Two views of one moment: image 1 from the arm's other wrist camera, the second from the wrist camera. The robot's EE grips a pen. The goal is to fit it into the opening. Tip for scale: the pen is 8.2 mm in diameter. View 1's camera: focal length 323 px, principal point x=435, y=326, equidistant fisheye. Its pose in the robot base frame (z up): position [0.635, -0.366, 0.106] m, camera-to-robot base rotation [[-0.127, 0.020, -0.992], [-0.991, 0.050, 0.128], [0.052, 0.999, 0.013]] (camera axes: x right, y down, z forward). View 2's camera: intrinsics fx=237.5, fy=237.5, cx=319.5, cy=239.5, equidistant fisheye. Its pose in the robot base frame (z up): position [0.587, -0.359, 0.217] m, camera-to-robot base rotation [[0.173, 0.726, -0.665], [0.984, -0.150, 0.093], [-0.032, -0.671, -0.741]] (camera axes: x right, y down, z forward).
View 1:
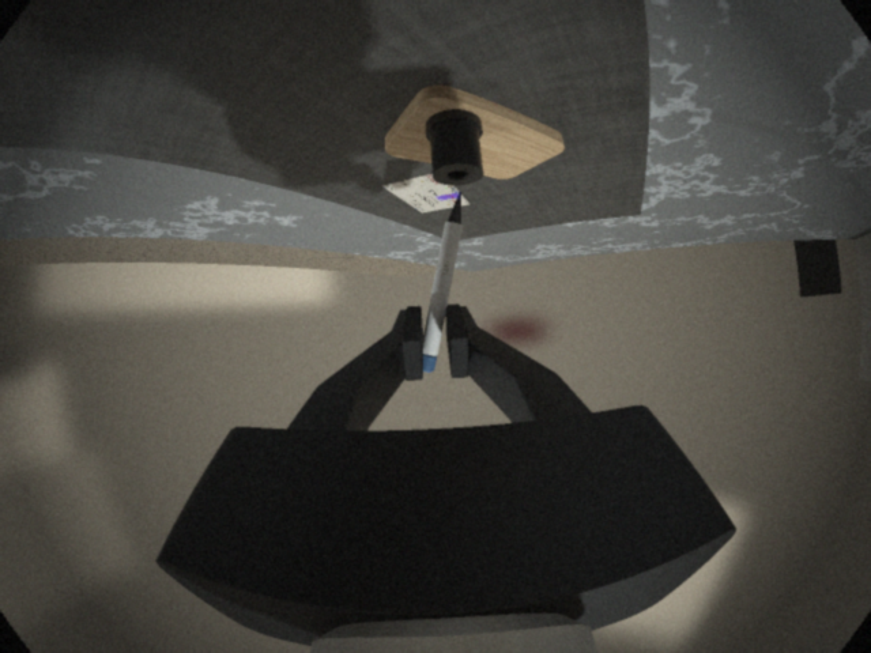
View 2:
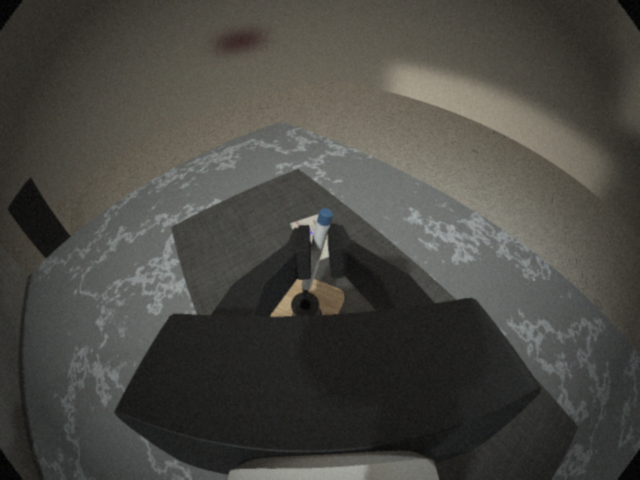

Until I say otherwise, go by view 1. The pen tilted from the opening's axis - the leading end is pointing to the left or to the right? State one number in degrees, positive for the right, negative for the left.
+14
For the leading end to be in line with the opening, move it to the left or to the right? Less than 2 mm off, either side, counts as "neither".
neither
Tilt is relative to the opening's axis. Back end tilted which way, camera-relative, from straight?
Away from the camera.
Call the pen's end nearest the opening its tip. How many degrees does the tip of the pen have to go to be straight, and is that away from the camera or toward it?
5°, away from the camera
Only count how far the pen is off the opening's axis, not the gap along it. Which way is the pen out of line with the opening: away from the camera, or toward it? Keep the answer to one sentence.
It is out of line away from the camera.
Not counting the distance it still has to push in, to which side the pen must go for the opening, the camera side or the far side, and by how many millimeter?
To the camera side, 2 mm.
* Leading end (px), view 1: x=460, y=191
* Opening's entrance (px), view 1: x=457, y=175
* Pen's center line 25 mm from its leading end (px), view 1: x=450, y=242
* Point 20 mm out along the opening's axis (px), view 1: x=461, y=214
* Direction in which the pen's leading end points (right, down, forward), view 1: [0.19, -0.97, -0.13]
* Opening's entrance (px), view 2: x=304, y=304
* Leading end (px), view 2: x=303, y=297
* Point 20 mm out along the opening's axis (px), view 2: x=302, y=292
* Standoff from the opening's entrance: 8 mm
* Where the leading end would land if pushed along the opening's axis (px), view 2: x=304, y=302
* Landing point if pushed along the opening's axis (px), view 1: x=459, y=177
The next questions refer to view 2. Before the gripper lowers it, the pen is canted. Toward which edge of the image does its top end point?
Right
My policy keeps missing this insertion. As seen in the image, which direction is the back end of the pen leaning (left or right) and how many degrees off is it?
Right, 15 degrees
